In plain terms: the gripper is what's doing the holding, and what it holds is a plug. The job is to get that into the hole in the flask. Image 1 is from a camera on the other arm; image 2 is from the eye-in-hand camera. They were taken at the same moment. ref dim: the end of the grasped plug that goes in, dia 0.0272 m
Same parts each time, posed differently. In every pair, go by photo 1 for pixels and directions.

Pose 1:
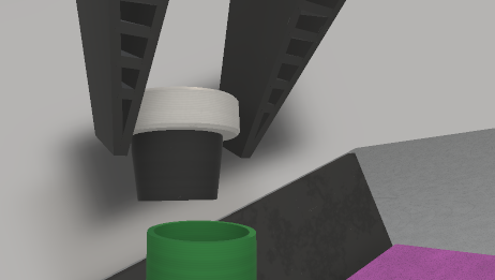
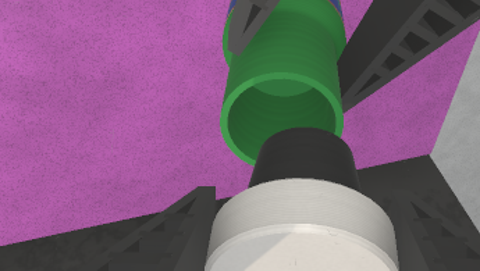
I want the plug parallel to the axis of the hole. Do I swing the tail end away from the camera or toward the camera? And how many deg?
toward, 7 degrees

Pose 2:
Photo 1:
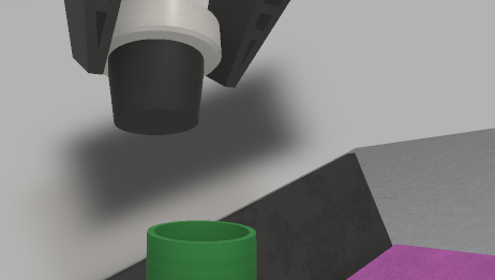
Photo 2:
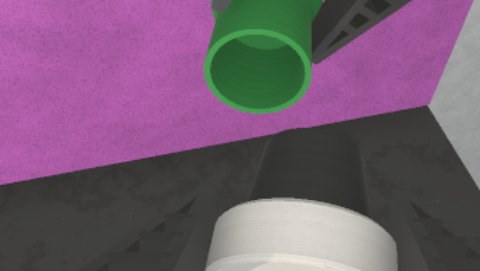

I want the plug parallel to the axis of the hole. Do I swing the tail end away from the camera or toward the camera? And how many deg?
toward, 15 degrees

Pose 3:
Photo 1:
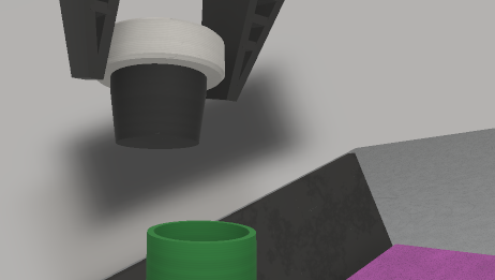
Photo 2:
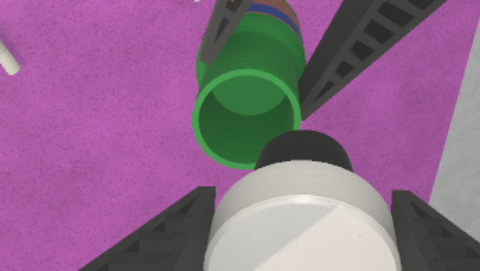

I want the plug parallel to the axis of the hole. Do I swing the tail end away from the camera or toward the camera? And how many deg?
toward, 8 degrees

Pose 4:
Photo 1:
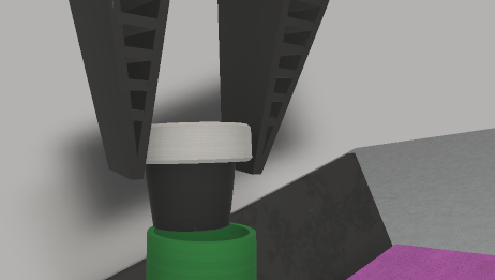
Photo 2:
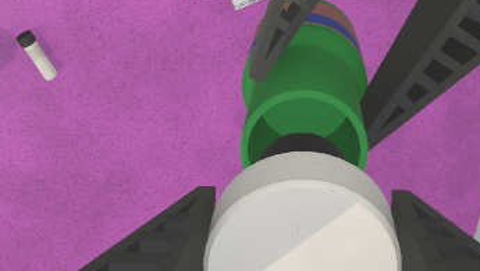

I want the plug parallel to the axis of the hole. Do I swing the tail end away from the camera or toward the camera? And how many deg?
toward, 1 degree
